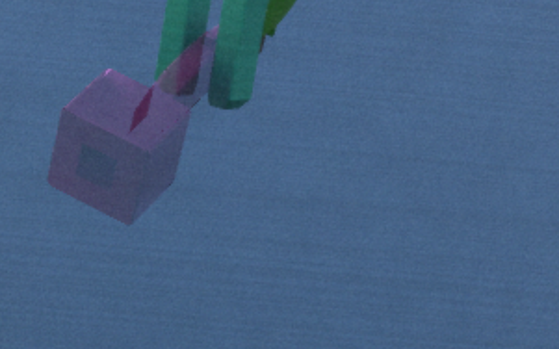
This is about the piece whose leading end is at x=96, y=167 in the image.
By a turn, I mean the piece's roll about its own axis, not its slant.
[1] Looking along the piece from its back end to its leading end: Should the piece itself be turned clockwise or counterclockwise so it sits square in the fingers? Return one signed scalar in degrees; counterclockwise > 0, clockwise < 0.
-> -19
